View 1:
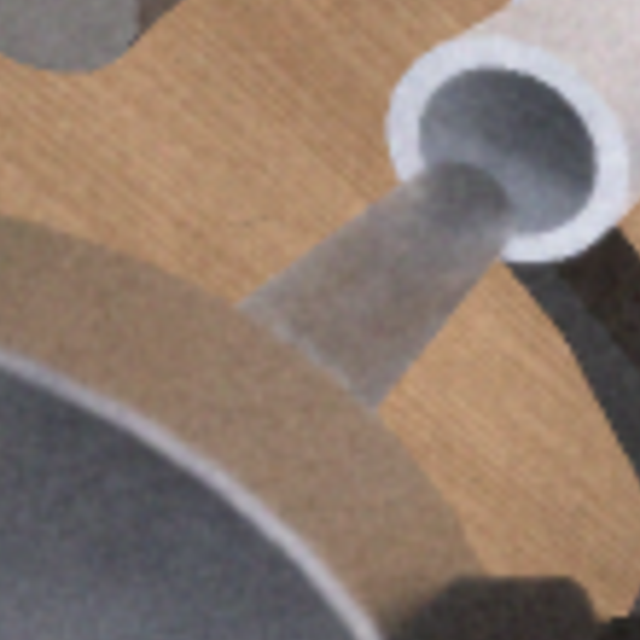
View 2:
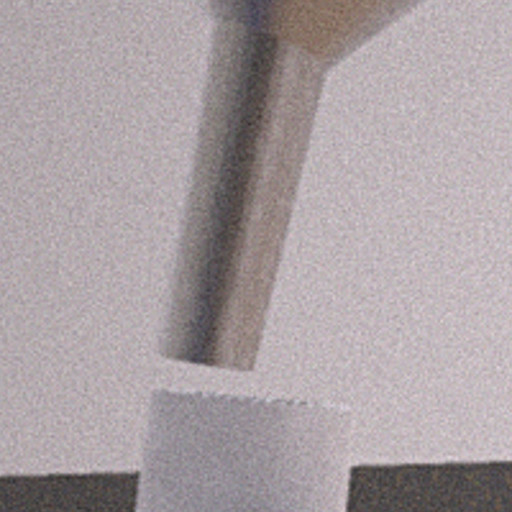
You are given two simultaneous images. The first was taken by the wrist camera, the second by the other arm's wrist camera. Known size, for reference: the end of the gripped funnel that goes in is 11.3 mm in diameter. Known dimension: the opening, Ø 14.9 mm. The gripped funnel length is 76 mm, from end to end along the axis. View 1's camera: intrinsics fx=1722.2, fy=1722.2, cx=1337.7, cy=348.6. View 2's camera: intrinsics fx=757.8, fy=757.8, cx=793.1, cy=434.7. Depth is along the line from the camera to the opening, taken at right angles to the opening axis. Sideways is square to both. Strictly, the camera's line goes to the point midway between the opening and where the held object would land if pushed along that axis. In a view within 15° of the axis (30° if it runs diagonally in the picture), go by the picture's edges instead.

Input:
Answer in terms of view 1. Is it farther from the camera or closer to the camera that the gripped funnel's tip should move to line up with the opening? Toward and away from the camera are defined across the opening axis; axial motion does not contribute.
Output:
closer
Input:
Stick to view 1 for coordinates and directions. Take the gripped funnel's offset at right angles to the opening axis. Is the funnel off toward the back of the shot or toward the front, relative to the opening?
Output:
Toward the back
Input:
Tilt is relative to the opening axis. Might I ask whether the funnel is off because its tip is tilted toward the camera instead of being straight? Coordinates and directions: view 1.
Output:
No
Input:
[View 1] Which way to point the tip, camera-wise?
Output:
Toward the camera.
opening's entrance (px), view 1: (508, 152)
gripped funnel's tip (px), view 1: (458, 212)
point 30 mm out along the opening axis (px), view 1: (319, 290)
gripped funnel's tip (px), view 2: (205, 362)
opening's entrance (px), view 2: (259, 398)
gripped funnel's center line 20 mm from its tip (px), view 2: (240, 189)
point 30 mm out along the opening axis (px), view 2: (288, 146)
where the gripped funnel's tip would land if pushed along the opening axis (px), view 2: (201, 393)
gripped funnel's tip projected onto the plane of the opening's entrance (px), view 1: (476, 198)
